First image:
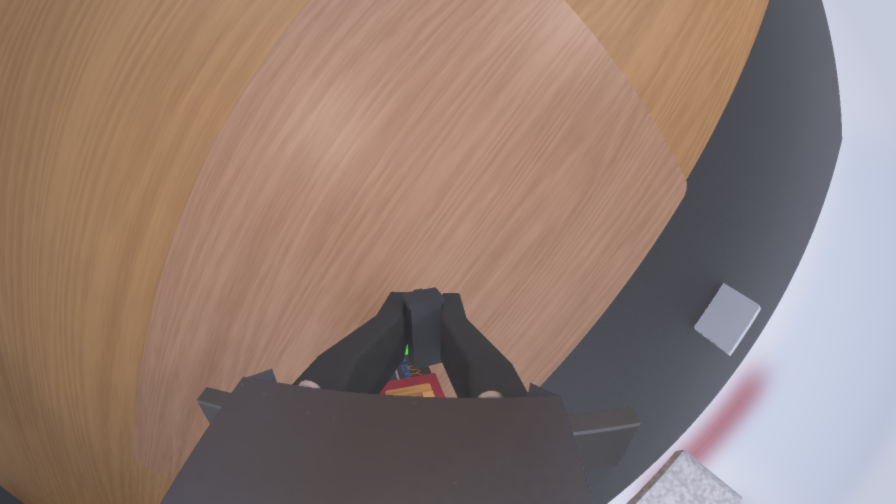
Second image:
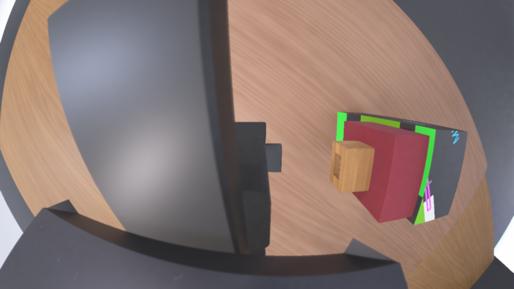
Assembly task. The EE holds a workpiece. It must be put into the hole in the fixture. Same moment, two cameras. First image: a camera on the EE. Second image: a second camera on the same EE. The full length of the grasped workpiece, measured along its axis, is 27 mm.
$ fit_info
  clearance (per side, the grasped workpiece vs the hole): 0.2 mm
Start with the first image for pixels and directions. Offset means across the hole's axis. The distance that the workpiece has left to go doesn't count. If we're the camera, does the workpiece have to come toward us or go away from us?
away from us

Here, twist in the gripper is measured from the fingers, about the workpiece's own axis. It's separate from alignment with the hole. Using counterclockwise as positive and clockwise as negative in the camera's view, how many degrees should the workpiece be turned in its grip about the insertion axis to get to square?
-24°

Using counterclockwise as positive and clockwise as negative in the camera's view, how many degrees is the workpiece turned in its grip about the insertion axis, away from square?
+24°

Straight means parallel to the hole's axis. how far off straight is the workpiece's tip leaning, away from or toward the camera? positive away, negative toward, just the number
-3°

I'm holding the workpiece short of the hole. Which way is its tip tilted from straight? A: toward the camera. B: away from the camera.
A

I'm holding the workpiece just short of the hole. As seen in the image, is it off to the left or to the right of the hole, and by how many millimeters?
To the right, 6.3 mm

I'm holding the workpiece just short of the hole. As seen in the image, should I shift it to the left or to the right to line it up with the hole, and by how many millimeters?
To the left, 6.3 mm

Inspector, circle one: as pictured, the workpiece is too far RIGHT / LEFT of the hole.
Right

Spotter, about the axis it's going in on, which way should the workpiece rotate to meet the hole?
Clockwise
